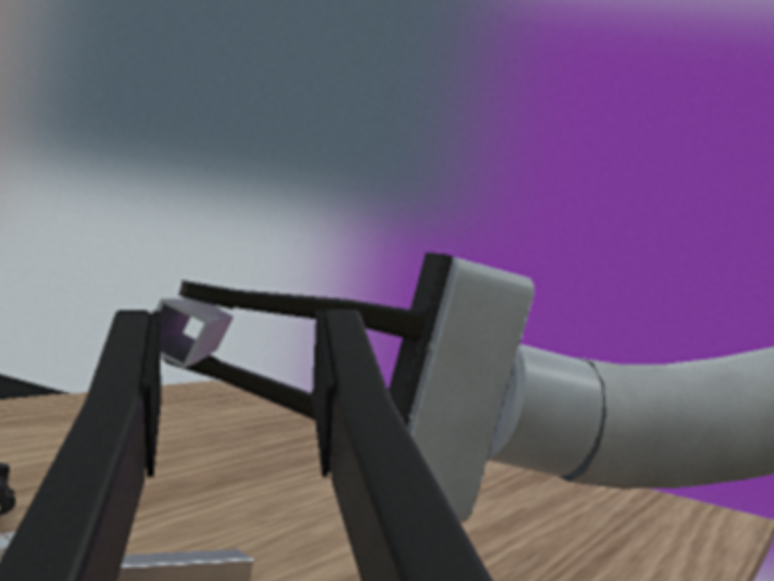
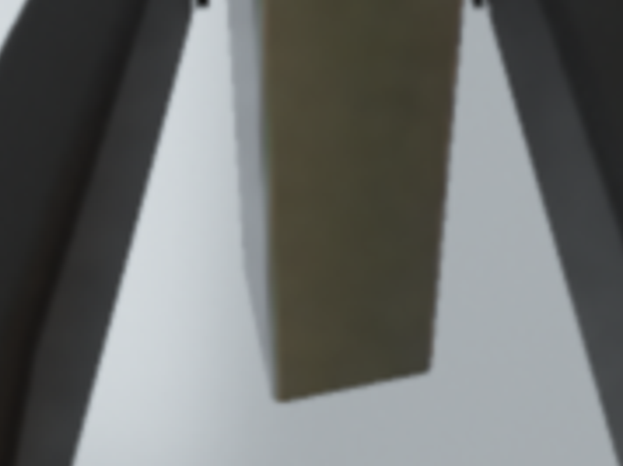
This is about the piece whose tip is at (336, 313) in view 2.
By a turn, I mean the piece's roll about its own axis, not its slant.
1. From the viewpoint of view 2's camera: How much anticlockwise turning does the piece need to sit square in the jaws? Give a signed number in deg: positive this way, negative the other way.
-12

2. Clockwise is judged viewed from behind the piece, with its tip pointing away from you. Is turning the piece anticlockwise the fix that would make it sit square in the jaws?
No

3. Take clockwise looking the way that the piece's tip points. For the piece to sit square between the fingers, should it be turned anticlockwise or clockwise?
Clockwise
